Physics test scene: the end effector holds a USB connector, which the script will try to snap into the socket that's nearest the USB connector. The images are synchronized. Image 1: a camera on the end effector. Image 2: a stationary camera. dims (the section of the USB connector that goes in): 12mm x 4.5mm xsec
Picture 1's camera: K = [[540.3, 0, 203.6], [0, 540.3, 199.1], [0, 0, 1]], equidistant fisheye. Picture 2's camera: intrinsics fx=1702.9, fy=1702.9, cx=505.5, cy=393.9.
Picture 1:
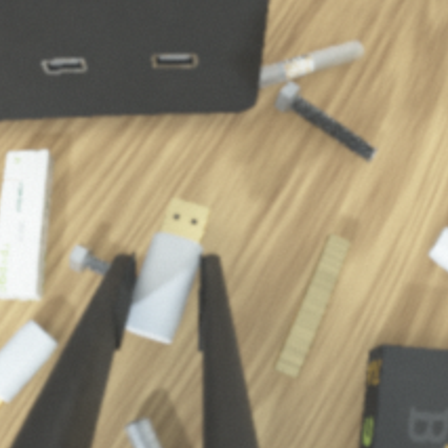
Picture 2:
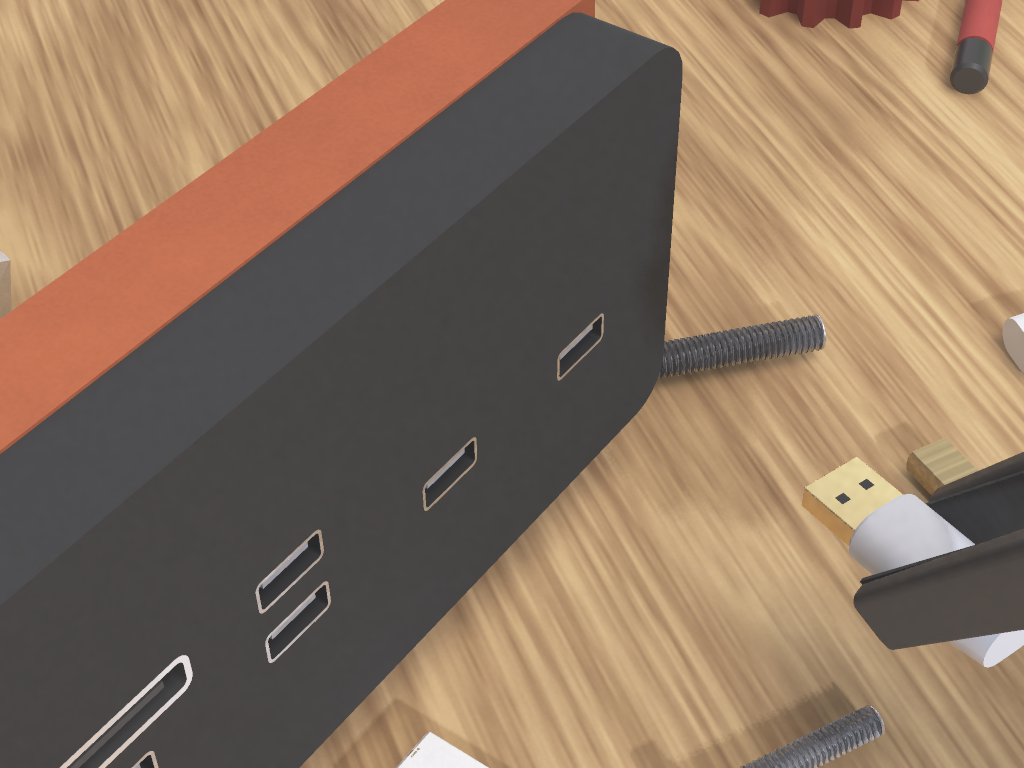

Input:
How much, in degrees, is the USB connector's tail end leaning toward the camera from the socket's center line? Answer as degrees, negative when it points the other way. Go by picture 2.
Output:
12

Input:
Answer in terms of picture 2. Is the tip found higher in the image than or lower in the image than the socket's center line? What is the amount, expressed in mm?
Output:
Lower, 2.0 mm

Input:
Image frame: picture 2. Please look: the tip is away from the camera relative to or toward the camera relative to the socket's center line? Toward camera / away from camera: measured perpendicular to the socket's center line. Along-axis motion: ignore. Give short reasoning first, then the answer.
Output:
Picture 2: tip at (828, 480), socket at (580, 346)
Picture 1: tip at (191, 204), socket at (174, 60)
Let g be the gap along the axis, d the offset away from picture 2's camera, and s the offset downward in picture 2
s ≈ 2.0 mm
In picture 2 it looks 46.6 mm out along the axis: 0.91 g + 0.41 d = 46.6
In picture 1 it looks 5.8 mm across the axis (right is positive): 0.72 d - 0.7 s = 5.8
Solving: g = 46.7 mm, d = 10.0 mm
So: Away

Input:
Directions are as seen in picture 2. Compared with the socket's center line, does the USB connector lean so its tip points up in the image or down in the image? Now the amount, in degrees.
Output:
Up, 13°

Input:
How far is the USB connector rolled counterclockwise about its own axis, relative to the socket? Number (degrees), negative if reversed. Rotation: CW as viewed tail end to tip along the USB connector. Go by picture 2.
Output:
-1
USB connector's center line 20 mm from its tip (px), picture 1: (170, 267)
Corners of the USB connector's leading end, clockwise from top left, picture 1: (171, 196), (210, 207), (210, 213), (172, 202)
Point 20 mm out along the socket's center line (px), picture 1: (173, 113)
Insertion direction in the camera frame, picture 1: [-0.01, -0.92, 0.39]
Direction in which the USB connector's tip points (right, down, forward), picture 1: [0.29, -0.88, 0.38]
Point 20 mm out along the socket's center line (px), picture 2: (679, 394)
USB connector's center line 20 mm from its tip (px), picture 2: (916, 554)
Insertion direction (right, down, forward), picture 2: [-0.80, -0.41, 0.43]
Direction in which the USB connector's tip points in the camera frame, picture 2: [-0.59, -0.56, 0.59]
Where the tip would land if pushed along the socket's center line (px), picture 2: (596, 367)
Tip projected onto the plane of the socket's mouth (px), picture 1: (191, 76)

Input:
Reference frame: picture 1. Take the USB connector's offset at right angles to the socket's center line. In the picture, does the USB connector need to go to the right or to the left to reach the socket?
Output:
It needs to go to the left.

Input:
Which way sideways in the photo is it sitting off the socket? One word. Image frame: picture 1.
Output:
right
